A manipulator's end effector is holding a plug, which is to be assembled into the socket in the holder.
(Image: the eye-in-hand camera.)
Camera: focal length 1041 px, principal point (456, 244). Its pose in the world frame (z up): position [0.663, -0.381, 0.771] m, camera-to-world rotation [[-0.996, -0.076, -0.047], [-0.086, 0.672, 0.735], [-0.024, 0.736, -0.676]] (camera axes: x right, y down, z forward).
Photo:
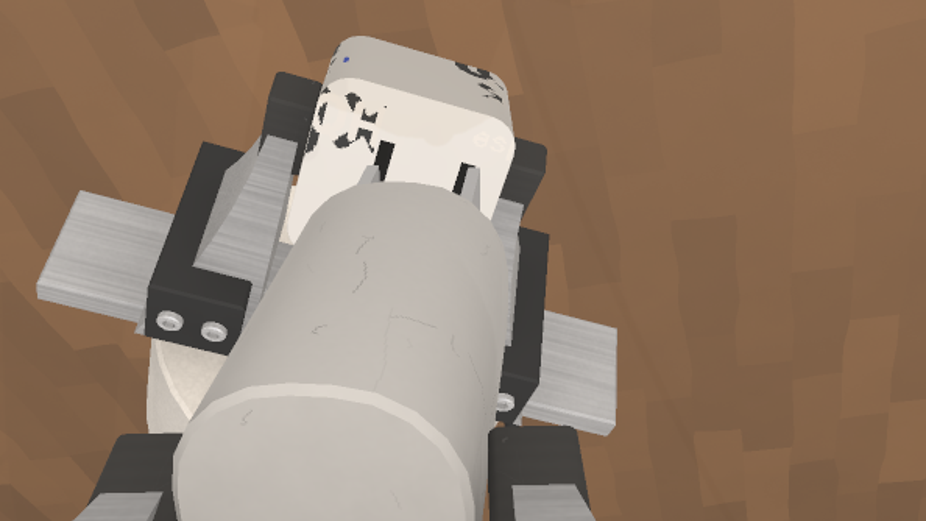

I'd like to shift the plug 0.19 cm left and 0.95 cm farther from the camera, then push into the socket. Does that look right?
Not yet. Tilt the plug's rear end 6.7 deg right and 2.4 deg farther from the camera, pivoting on its leading end. Turn it 17.8 deg clockwise, as seen from its rear end. Then make that move, and slide it straight in.

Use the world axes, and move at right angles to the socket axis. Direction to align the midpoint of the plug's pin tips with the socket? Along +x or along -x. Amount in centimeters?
+x, 0.17 cm

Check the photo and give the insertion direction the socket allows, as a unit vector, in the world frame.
[0.00, 0.34, -0.94]

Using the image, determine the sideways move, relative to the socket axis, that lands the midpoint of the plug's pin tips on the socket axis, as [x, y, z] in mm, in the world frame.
[1.7, 8.9, 3.2]

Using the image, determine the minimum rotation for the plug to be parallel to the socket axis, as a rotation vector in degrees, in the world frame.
[-2, -6, -2]

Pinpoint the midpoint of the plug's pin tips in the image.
(425, 226)

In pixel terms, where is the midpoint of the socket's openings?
(413, 202)

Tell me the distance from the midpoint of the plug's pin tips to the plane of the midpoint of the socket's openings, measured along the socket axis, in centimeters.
2.65 cm

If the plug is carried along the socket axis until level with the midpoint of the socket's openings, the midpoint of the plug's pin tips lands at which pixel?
(429, 146)
